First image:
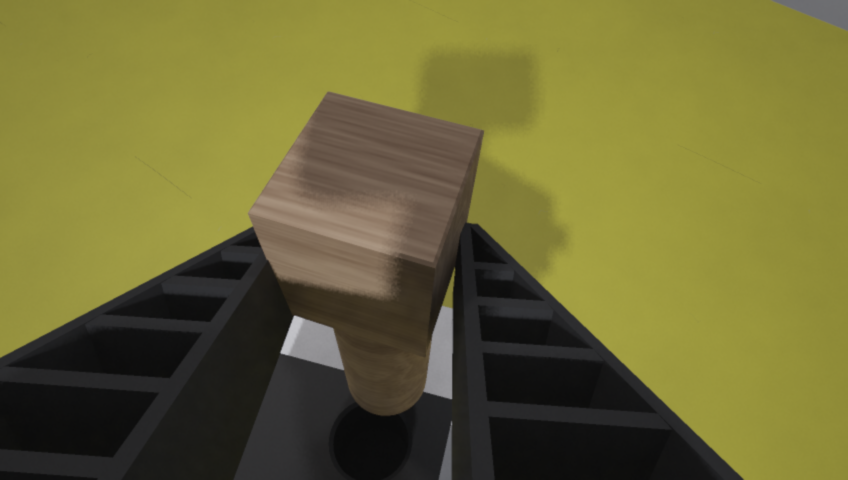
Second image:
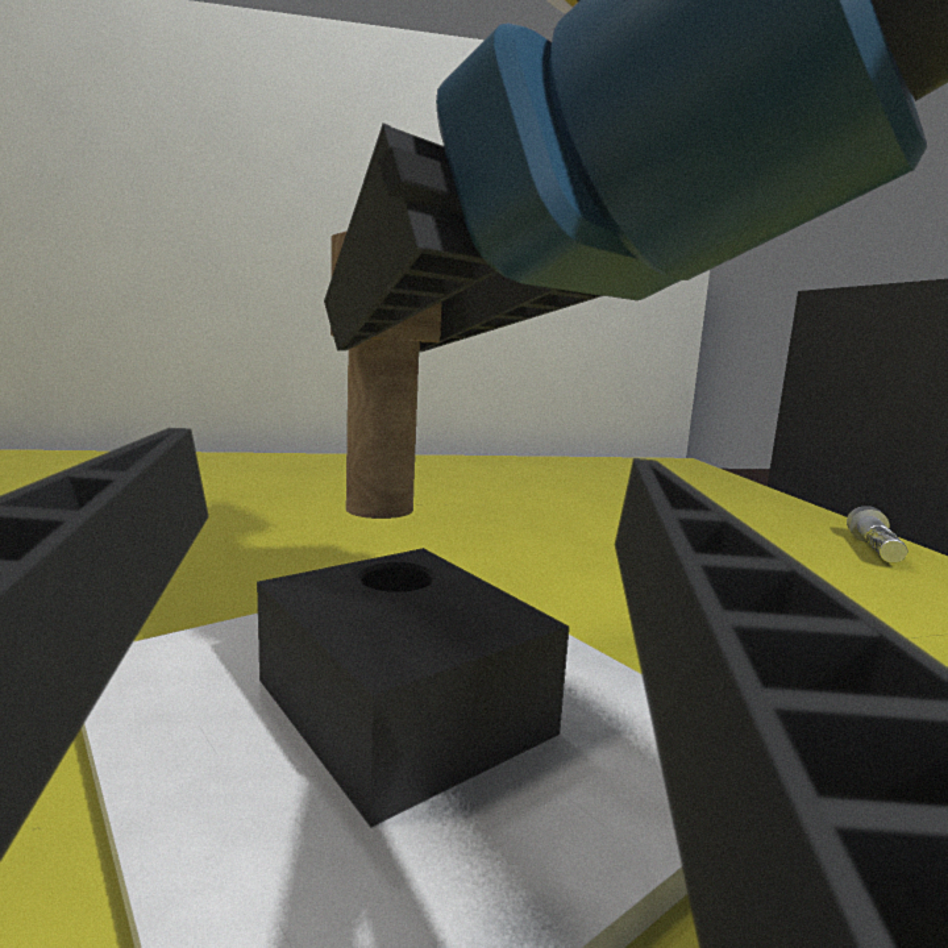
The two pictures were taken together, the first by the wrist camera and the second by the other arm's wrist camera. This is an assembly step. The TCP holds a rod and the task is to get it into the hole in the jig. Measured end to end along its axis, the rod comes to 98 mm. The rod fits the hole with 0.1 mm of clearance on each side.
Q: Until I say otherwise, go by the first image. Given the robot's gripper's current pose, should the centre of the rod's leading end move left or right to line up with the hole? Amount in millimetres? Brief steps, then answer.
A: Leading end at (387, 375), hole at (370, 440)
Gap along the axis ≈ 20.8 mm
Pushed straight in, it lands at (389, 394)
Its miss has a component of 16.4 px right
Scale that way ≈ 2.89 px/mm
Offset = 16.4 / 2.89 = 5.7 mm
Answer: 5.7 mm left

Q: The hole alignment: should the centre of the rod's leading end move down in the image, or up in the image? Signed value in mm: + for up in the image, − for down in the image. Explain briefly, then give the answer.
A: Leading end at (387, 375), hole at (370, 440)
Gap along the axis ≈ 20.8 mm
Pushed straight in, it lands at (389, 394)
Its miss has a component of 45.5 px up in the image
Scale that way ≈ 2.97 px/mm
Offset = 45.5 / 2.97 = 15.3 mm
Answer: -15.3

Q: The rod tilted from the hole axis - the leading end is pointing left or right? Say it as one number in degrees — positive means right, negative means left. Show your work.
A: Leading end at (387, 375)
50 mm back along its center line: (382, 304)
If it were straight, that would be at (379, 305)
The difference has a component of 3.3 px right
At about 4.22 px/mm, that's 3.3 / 4.22 = 0.8 mm
Its back end leans asin(0.8 / 50) = 1° that way, so its leading end points left
Answer: -1

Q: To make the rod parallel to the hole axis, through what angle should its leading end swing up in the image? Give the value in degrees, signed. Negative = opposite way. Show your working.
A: Leading end at (387, 375)
50 mm back along its center line: (382, 304)
If it were straight, that would be at (379, 305)
The difference has a component of 0.7 px up in the image
At about 3.81 px/mm, that's 0.7 / 3.81 = 0.2 mm
Its back end leans asin(0.2 / 50) = 0° that way
Answer: 0
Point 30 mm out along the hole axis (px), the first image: (364, 416)
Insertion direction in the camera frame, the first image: [-0.03, 0.56, 0.83]
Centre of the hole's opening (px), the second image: (397, 576)
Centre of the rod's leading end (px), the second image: (379, 509)
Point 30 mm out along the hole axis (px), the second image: (399, 496)
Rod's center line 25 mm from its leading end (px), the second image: (381, 444)
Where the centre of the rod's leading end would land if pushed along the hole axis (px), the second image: (378, 561)

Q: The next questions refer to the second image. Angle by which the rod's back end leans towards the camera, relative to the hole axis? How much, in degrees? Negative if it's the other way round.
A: -1
